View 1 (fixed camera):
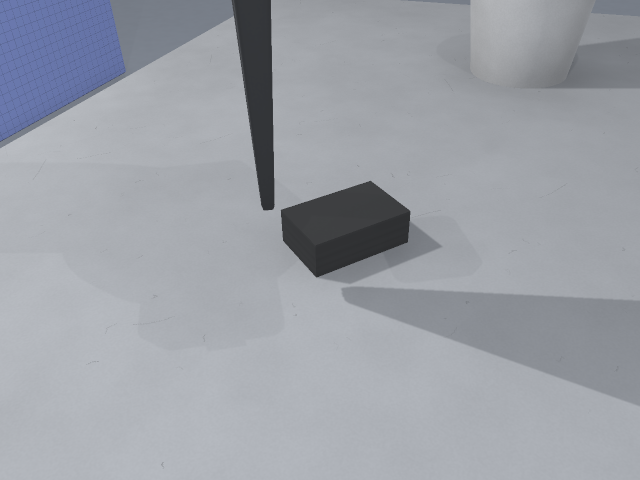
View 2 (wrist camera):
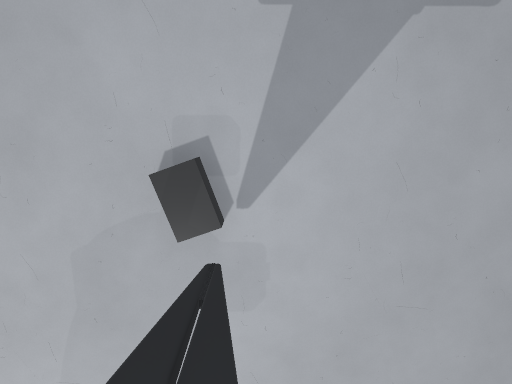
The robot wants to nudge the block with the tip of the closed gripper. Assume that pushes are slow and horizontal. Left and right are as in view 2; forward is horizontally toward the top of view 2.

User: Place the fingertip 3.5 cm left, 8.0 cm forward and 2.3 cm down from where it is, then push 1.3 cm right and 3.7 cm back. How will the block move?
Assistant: It slides along with almost no turn.
